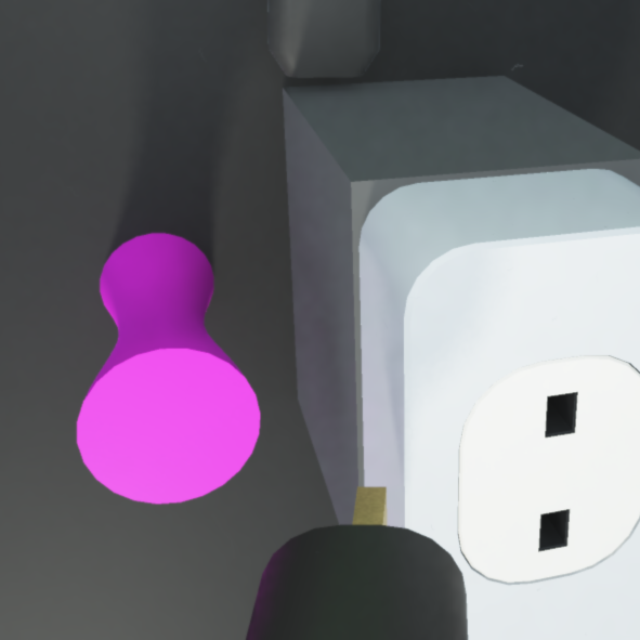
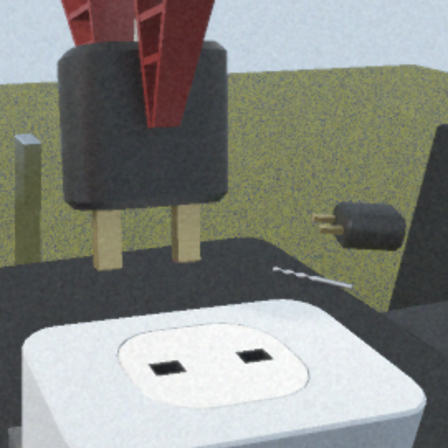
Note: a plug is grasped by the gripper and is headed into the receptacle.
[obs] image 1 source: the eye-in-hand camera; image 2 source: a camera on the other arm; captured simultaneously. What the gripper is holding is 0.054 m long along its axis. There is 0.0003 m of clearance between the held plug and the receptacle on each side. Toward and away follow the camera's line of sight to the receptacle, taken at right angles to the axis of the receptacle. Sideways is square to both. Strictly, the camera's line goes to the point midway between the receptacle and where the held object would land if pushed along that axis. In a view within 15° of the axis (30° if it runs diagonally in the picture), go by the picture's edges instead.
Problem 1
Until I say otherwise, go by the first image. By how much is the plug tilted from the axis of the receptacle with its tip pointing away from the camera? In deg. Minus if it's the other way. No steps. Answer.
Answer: +7

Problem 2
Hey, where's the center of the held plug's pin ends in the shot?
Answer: (374, 567)

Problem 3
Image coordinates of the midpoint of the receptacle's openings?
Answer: (557, 474)

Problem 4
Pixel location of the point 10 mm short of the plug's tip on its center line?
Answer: (369, 616)

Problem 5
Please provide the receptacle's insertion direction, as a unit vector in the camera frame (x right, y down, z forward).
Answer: [-0.29, -0.35, 0.89]

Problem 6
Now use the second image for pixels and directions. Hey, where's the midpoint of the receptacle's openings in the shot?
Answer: (211, 361)

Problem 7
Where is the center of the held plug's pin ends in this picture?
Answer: (147, 265)

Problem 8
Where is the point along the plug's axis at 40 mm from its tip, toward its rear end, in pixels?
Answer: (143, 107)

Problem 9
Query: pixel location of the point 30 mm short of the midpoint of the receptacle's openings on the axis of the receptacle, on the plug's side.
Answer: (229, 241)

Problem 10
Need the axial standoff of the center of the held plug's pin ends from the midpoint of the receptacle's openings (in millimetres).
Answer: 10.1 mm

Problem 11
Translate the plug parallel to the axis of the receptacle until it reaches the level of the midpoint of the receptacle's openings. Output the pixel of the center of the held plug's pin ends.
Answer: (144, 299)

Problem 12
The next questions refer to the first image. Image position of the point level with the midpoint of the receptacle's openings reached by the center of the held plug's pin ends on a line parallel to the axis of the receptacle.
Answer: (359, 525)
